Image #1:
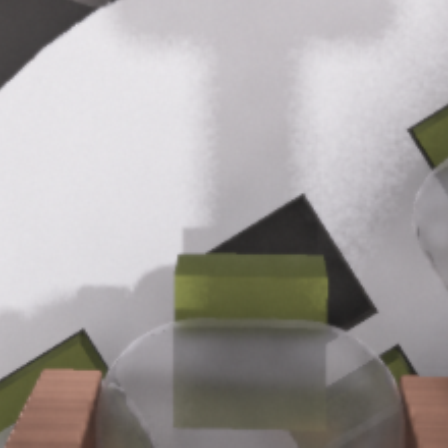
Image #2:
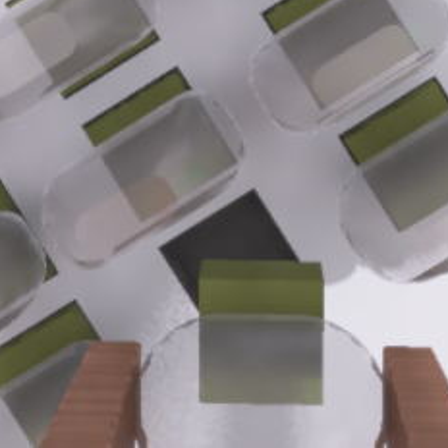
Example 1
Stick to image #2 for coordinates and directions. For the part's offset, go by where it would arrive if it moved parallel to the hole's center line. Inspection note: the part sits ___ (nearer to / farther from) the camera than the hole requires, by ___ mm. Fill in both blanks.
Farther from, 2.6 mm
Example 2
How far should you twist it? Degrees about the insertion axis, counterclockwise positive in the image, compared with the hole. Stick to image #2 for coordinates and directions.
+32
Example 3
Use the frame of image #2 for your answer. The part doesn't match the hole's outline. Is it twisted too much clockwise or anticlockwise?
clockwise
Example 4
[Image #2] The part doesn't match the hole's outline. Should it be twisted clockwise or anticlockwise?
anticlockwise
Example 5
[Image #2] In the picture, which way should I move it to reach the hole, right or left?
left
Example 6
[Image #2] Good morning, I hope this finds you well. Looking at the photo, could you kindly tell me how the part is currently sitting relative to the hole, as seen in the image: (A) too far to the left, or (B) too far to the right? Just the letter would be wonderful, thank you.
B
